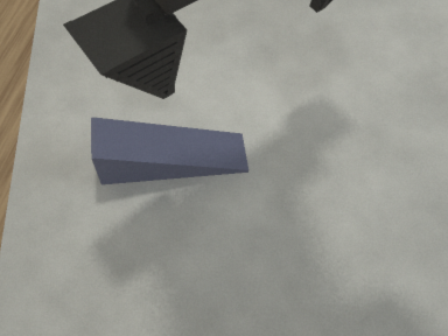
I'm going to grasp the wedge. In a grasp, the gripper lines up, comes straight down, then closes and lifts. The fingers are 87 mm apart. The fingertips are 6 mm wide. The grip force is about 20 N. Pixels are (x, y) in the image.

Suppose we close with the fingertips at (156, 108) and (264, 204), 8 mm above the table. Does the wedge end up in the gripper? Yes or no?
No
